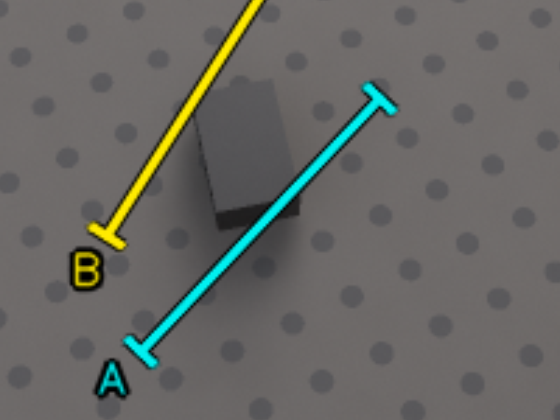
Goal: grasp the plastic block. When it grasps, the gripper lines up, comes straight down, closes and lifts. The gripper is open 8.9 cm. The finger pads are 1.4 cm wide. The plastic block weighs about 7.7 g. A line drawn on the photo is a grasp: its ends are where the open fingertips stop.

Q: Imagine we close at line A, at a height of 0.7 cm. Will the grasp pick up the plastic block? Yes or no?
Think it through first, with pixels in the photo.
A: Open fingertips: (140, 351) and (379, 98)
Way in: clear.
The fingers overlap it by 0.5 cm from their tips.
They meet a corner or a slope.
That's too steep for friction to hold.
Answer: No
